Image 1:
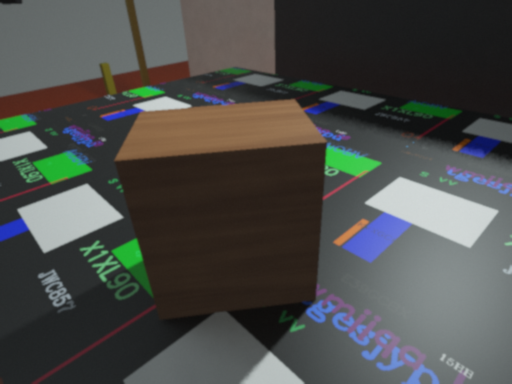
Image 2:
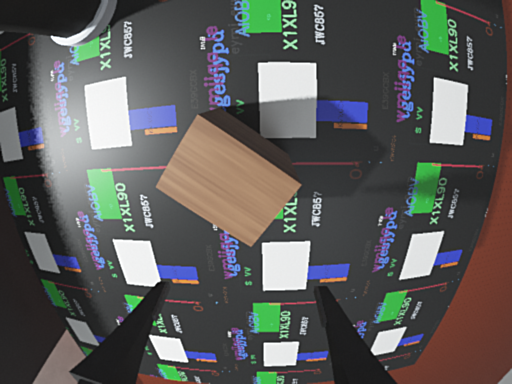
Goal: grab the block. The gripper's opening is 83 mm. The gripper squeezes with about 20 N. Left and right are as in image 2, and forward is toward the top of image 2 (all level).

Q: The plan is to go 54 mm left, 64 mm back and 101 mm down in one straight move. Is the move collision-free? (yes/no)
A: yes
